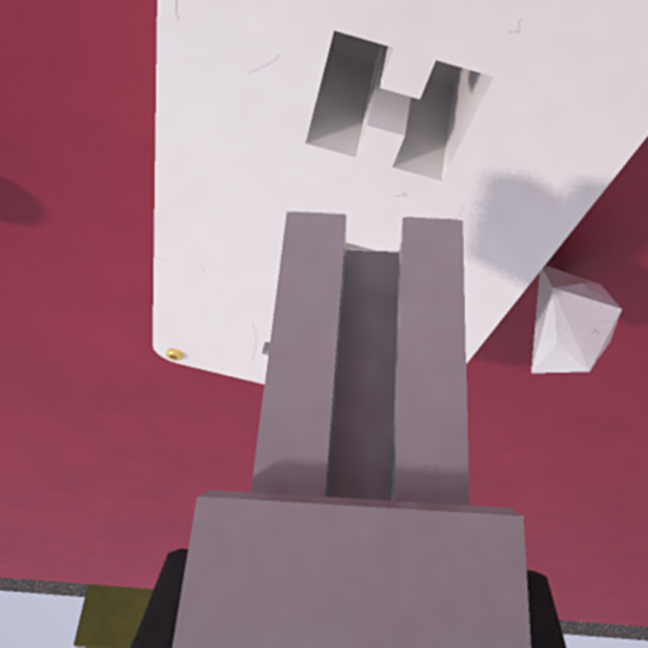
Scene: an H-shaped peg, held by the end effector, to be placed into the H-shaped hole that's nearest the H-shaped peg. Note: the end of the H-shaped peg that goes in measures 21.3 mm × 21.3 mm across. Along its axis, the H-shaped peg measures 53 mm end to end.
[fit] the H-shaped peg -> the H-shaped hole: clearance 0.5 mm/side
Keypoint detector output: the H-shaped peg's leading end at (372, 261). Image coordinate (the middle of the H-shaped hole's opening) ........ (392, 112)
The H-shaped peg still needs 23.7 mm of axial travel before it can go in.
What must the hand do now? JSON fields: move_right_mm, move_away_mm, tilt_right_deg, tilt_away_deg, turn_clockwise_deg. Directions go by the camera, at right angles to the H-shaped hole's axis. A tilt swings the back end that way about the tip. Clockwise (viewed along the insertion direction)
{"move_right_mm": -0.7, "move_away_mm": -4.0, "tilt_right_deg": -6, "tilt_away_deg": 0, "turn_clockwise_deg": 12}
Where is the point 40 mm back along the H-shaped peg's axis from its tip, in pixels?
(355, 572)
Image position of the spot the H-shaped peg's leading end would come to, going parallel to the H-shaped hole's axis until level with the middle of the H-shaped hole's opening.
(394, 133)
